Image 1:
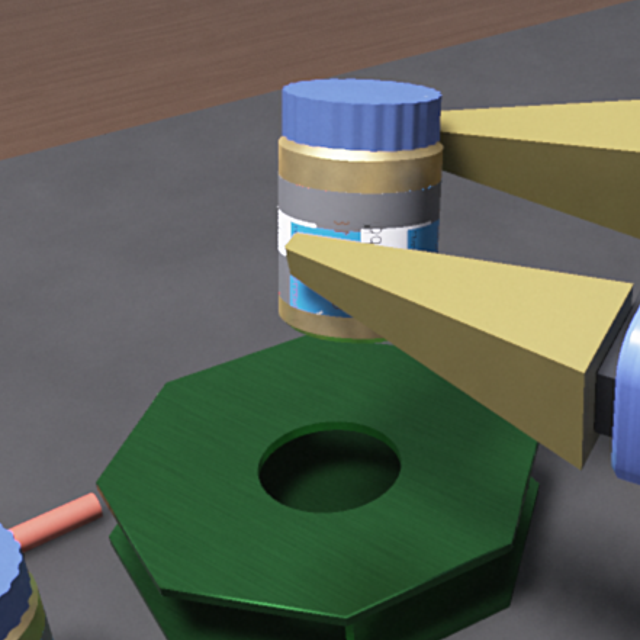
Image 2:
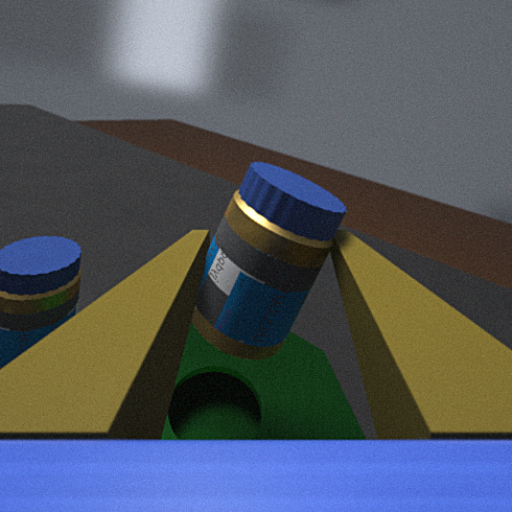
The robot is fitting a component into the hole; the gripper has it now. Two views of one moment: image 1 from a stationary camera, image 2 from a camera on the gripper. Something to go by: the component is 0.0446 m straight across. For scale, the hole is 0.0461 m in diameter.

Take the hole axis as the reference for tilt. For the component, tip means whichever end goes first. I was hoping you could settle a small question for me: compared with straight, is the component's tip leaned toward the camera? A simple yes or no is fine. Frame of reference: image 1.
Yes

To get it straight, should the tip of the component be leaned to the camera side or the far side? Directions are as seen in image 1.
Lean it 13° to the far side.

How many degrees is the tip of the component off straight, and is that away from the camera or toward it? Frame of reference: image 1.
13°, toward the camera

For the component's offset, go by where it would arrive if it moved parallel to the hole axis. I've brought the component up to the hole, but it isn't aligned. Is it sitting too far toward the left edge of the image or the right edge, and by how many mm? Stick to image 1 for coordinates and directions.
The right edge, 11.7 mm

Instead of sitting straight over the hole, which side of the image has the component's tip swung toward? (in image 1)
Left

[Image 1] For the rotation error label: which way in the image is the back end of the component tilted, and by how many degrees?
Right, 5°

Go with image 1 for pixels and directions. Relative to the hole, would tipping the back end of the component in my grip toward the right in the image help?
No

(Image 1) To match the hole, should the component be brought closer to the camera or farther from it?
Farther
